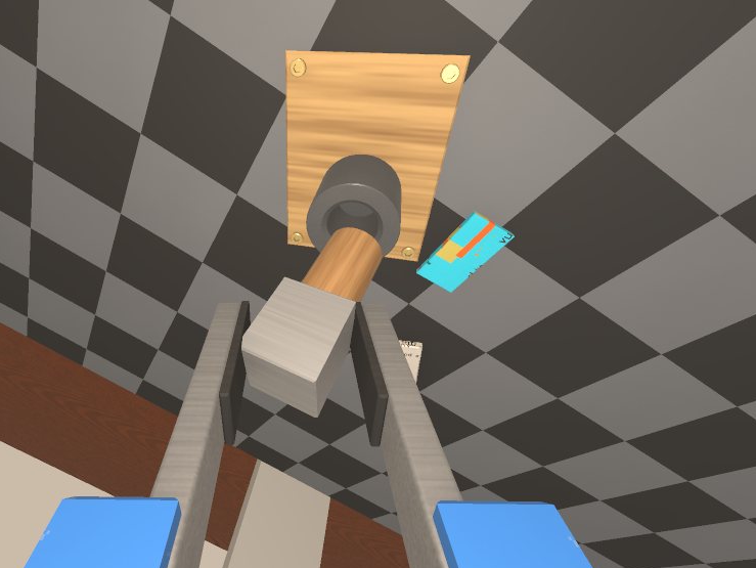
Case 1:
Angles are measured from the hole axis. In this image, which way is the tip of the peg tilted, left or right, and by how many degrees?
Right, 13.0 degrees

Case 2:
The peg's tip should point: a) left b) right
a

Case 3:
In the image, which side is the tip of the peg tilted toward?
Right

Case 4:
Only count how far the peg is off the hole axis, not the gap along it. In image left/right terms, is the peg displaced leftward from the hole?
No

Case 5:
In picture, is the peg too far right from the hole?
Yes

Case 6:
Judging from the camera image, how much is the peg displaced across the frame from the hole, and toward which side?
3.4 mm toward the right

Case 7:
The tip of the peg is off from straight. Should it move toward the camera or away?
away
